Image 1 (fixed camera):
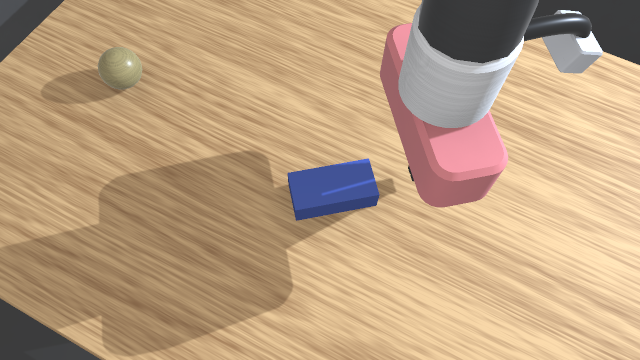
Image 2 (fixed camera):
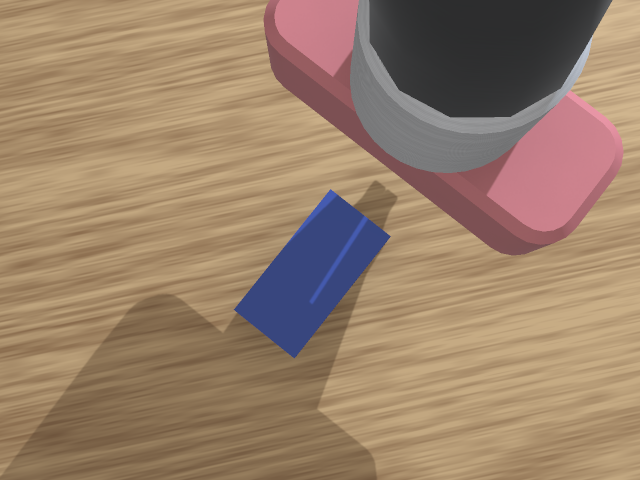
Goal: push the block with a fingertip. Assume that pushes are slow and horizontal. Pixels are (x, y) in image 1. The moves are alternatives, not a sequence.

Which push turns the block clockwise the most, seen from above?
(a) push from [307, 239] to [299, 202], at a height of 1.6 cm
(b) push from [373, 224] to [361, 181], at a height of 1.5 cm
(a)

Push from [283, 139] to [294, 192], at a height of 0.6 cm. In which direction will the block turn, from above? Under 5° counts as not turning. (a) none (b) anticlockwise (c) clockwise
b

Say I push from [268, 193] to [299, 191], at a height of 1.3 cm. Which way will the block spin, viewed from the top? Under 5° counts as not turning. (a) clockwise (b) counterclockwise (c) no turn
c
